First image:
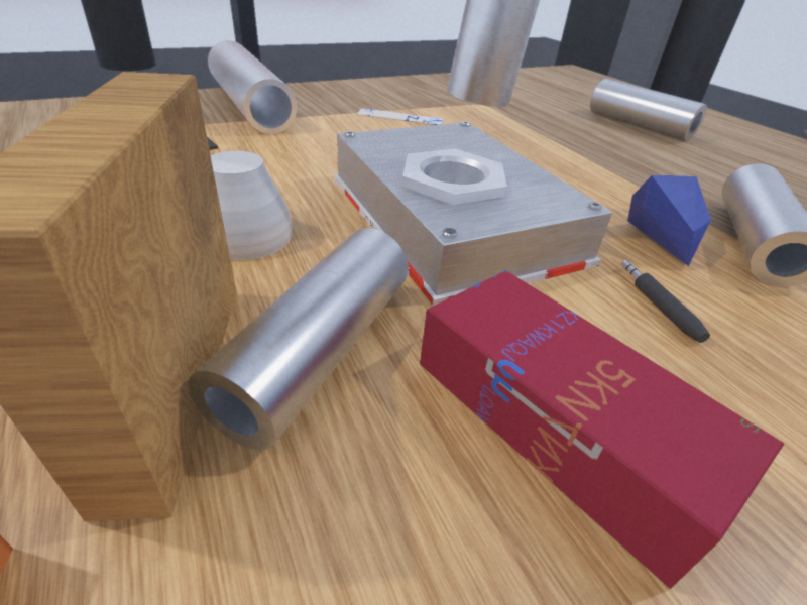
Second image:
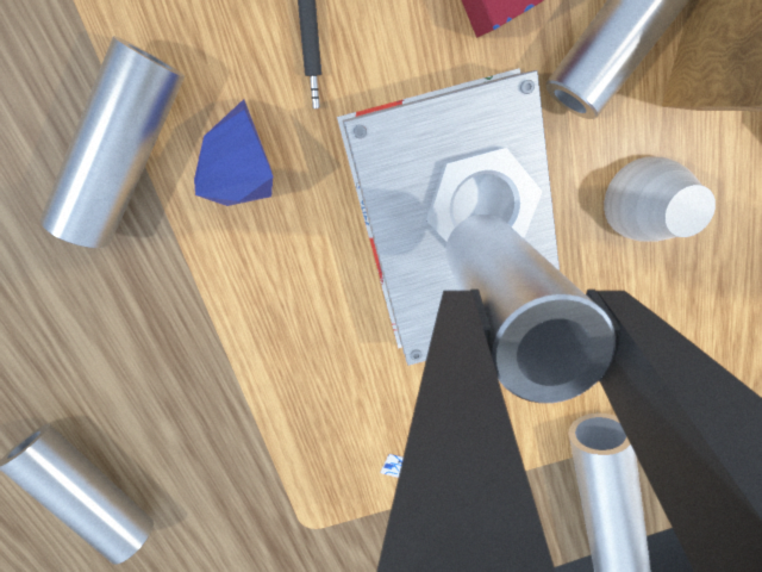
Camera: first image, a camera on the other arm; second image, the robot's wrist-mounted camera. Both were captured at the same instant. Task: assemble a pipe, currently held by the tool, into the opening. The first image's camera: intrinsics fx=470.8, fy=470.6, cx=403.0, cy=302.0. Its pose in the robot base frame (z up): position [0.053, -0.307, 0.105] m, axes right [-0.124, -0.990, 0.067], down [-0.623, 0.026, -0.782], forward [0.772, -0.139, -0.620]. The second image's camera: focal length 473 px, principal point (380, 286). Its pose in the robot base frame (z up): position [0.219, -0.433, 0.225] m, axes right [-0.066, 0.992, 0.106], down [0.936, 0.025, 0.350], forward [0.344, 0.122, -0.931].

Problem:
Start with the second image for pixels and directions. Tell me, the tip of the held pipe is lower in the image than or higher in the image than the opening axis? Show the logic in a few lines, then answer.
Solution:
Tip at (481, 249), opening at (485, 207)
Gap along the axis ≈ 29.0 mm
Pushed straight in, it lands at (462, 231)
Its miss has a component of 24.3 px toward the bottom of the picture
Scale that way ≈ 2.2 px/mm
Offset = 24.3 / 2.2 = 11.0 mm
Answer: Lower

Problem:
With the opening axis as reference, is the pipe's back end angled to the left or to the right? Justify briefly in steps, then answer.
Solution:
Tip at (481, 249)
50 mm back along its center line: (514, 296)
If it were straight, that would be at (532, 296)
The difference has a component of 17.2 px to the left
At about 3.24 px/mm, that's 17.2 / 3.24 = 5.3 mm
Its back end leans asin(5.3 / 50) = 6° that way, so its tip points to the right
Answer: Left
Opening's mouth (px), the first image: (454, 169)
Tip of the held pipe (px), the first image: (478, 96)
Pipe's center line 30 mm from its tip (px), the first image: (497, 19)
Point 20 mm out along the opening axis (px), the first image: (461, 125)
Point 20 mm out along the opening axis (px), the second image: (500, 216)
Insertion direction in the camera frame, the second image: [-0.11, -0.35, 0.93]
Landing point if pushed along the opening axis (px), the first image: (468, 159)
